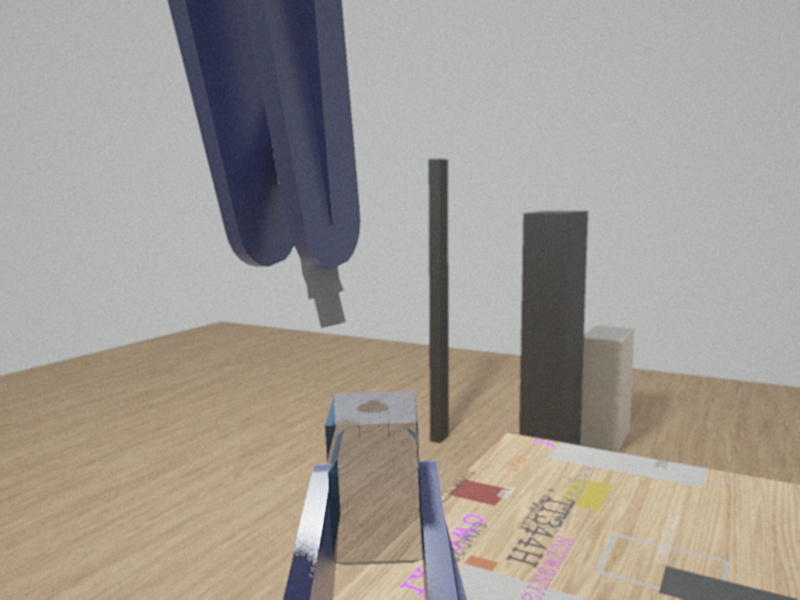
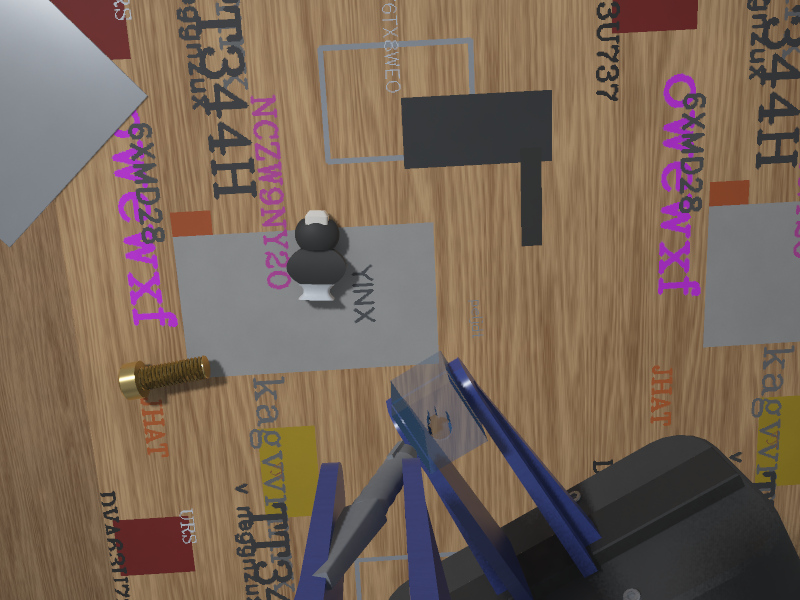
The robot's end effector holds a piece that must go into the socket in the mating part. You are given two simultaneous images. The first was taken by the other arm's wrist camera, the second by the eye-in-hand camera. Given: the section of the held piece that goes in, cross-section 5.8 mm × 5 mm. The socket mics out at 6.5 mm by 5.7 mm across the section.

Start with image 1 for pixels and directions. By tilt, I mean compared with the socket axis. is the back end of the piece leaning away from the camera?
yes
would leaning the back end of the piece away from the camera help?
no
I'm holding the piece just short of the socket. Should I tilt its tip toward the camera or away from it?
Away from the camera.
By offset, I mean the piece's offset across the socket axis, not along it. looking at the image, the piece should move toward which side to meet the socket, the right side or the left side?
the right side
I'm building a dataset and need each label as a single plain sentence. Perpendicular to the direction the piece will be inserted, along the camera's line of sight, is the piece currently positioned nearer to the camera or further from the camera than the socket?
It is positioned further from the camera.
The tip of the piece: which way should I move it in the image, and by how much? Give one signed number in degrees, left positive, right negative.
11°
